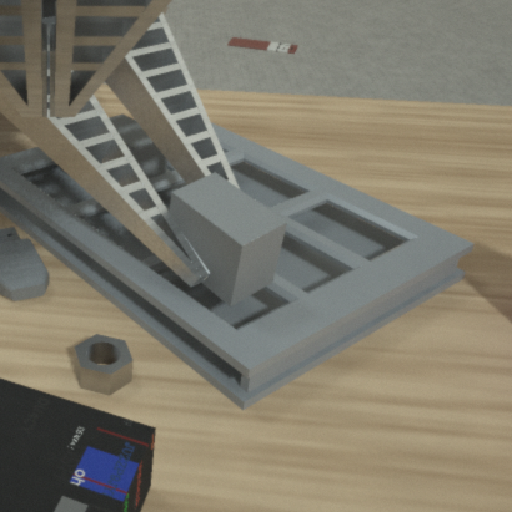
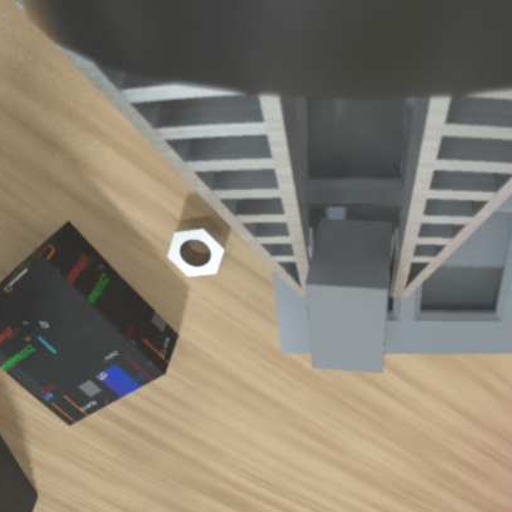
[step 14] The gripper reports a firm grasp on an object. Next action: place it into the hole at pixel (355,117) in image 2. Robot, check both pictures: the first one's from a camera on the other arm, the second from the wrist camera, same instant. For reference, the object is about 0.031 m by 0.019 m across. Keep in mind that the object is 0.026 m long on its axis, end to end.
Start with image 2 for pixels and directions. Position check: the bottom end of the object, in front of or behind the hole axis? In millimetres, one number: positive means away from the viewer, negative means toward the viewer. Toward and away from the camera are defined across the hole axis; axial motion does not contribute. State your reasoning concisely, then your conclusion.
Image 2: leading end at (356, 264), hole at (355, 117)
Image 1: leading end at (217, 266), hole at (134, 223)
Let g be the gap along the axis, d the offset away from image 2's camera, and s the offset to the right in image 2
s ≈ 0.4 mm
In image 2 it looks 40.8 mm out along the axis: 0.32 g + 0.95 d = 40.8
In image 1 it looks -12.3 mm out along the axis: 0.86 g - 0.38 d + 0.34 s = -12.3
Solving: g = 3.9 mm, d = 41.6 mm
Answer: 41.6
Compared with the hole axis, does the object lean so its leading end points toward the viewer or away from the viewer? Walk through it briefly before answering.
If it were straight, the object would be seen about 33° from end-on
It's seen about 41° from end-on
Its rear end leans 41 - 33 = 8° away from the viewer, so its leading end points toward the viewer
Answer: toward
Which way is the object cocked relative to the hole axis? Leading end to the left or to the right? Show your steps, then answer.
Leading end at (356, 264)
20 mm back along its center line: (349, 315)
If it were straight, that would be at (356, 308)
The difference has a component of 7.1 px to the left
At about 3.96 px/mm, that's 7.1 / 3.96 = 1.8 mm
Its rear end leans asin(1.8 / 20) = 5° that way, so its leading end points to the right
Answer: right
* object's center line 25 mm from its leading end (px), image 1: (227, 208)
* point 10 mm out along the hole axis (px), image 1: (135, 200)
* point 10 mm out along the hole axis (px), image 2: (354, 130)
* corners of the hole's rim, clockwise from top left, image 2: (303, 46), (407, 47), (401, 183), (307, 182)
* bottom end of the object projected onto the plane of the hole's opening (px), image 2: (356, 256)
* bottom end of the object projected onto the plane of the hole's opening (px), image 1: (215, 276)
